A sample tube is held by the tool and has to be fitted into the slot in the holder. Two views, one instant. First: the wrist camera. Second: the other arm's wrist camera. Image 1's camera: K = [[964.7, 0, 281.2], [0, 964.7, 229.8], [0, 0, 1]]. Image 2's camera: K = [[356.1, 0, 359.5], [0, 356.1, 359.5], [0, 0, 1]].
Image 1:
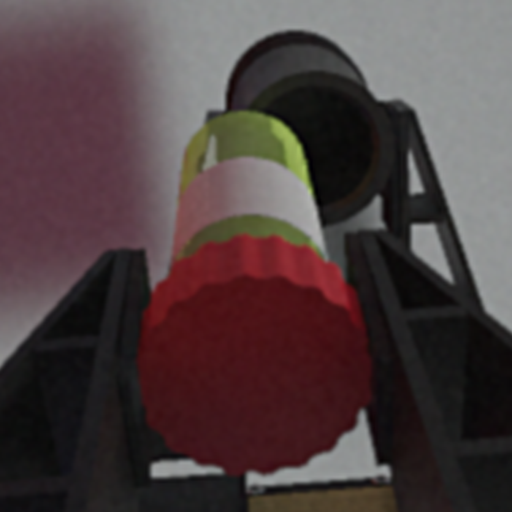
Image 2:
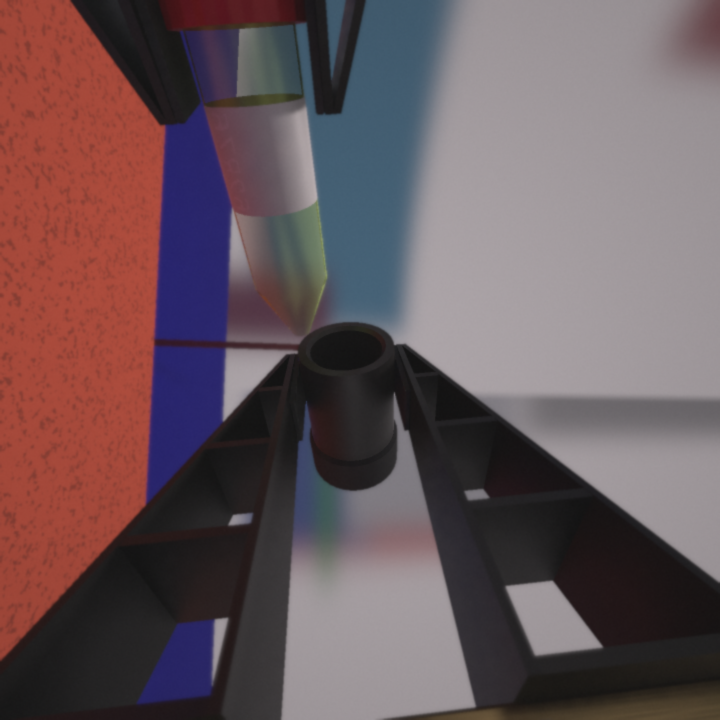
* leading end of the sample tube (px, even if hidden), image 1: [241, 134]
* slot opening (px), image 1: [314, 151]
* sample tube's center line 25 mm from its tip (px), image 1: [243, 180]
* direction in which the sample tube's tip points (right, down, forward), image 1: [-0.06, -0.41, 0.91]
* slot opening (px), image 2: [345, 346]
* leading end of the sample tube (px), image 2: [301, 331]
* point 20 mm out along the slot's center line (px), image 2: [341, 292]
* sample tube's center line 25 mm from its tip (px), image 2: [288, 266]
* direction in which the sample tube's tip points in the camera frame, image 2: [0.05, 0.74, 0.67]
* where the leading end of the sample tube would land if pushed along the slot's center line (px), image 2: [303, 341]
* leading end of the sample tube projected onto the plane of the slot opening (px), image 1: [240, 130]
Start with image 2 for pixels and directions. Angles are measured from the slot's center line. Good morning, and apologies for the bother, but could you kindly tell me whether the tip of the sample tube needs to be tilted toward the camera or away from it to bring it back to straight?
Toward
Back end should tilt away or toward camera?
away
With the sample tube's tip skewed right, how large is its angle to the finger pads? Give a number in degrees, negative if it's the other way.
1
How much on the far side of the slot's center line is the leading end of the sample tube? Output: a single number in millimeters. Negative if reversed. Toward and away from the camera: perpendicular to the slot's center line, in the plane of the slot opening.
6
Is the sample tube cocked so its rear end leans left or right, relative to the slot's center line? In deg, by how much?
1° left
